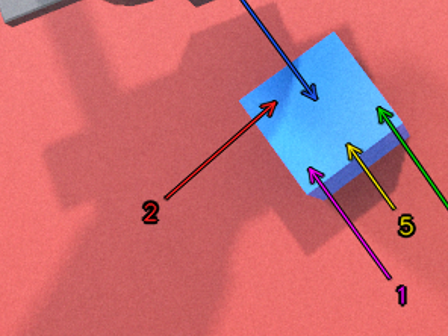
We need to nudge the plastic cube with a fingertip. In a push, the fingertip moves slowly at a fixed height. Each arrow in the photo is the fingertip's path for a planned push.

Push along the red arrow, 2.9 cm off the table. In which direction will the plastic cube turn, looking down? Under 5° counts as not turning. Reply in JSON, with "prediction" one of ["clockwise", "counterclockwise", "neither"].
{"prediction": "clockwise"}
